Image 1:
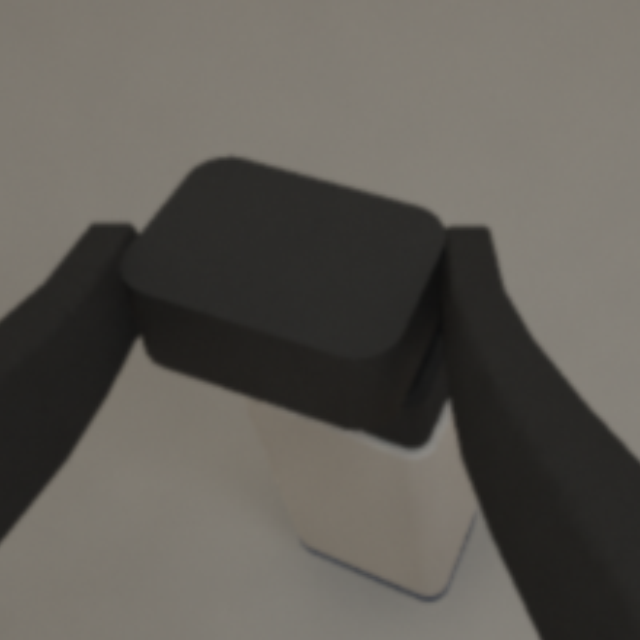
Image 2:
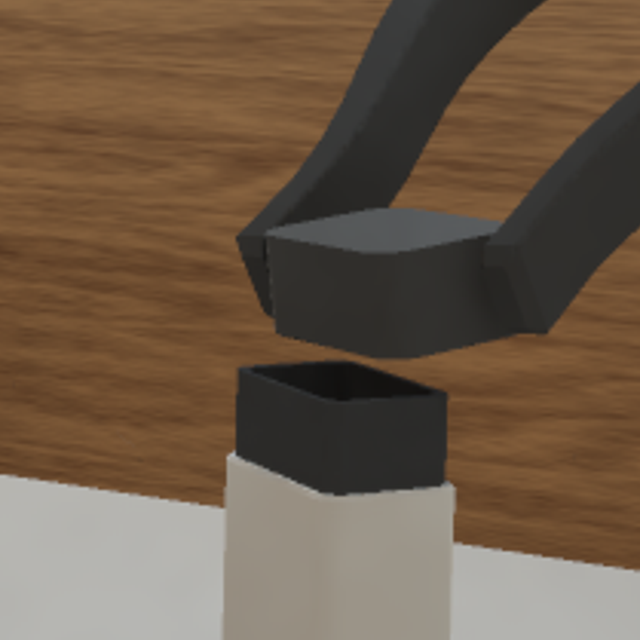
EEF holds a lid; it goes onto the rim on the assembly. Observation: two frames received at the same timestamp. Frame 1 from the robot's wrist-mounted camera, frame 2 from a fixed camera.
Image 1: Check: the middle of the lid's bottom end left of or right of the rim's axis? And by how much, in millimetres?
Left, 7.0 mm

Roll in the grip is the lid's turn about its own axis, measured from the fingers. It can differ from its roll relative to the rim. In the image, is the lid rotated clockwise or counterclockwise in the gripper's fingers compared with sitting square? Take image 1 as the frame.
clockwise

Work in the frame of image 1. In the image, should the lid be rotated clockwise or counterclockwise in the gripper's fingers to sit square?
counterclockwise

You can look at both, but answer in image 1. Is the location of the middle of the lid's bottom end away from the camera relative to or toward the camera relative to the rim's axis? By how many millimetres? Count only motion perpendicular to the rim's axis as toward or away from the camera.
Toward, 3.7 mm

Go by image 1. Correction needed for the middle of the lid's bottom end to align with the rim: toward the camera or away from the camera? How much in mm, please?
Away, 3.7 mm

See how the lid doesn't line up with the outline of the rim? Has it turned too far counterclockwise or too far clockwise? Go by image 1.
counterclockwise

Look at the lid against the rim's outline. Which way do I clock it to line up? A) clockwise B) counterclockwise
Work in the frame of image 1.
A

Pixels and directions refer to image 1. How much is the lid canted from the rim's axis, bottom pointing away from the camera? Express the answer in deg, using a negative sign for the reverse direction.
-5

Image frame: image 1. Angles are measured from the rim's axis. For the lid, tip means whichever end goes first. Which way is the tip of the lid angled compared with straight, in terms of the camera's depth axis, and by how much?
Toward the camera, 5°
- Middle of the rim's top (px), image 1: [347, 317]
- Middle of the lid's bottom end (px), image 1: [295, 324]
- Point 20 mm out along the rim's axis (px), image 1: [330, 228]
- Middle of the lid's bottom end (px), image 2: [397, 331]
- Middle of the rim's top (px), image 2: [340, 380]
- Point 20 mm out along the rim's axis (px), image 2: [343, 239]
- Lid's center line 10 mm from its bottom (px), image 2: [390, 261]
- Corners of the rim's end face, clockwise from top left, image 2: [229, 366], [348, 359], [456, 395], [331, 404]
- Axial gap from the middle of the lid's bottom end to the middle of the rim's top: 7.2 mm
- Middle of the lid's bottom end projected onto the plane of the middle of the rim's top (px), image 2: [396, 381]
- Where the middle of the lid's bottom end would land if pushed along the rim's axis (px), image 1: [302, 352]
